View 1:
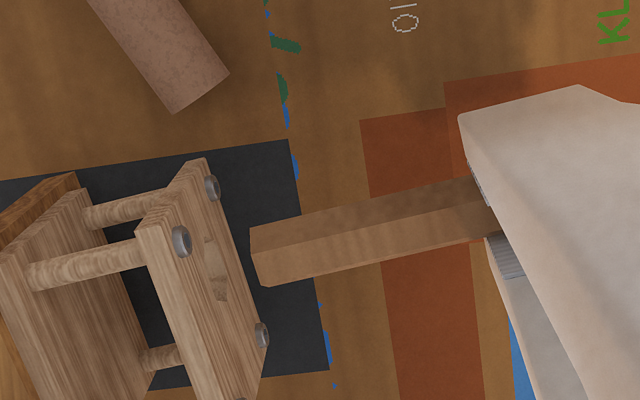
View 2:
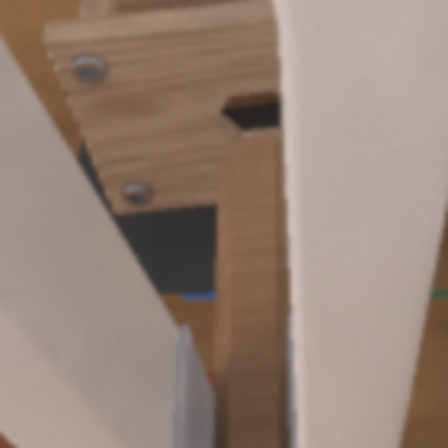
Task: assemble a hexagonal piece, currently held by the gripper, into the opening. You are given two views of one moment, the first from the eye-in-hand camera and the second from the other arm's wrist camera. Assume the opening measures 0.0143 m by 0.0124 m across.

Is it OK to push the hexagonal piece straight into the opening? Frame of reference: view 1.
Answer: Yes. It's lined up and straight, so slide it straight in.
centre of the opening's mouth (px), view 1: (216, 269)
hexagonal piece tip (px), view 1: (259, 257)
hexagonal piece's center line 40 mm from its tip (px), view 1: (465, 209)
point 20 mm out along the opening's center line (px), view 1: (315, 246)
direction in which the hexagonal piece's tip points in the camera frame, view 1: [-0.96, 0.23, 0.13]
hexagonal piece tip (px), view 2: (259, 161)
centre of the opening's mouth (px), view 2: (257, 121)
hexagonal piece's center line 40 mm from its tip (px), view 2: (260, 375)
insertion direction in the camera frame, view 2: [-0.08, -0.80, 0.60]
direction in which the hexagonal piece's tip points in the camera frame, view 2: [-0.08, -0.80, 0.60]
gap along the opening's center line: 8.9 mm
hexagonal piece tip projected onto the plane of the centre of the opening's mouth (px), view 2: (259, 121)
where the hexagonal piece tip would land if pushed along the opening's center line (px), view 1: (215, 268)
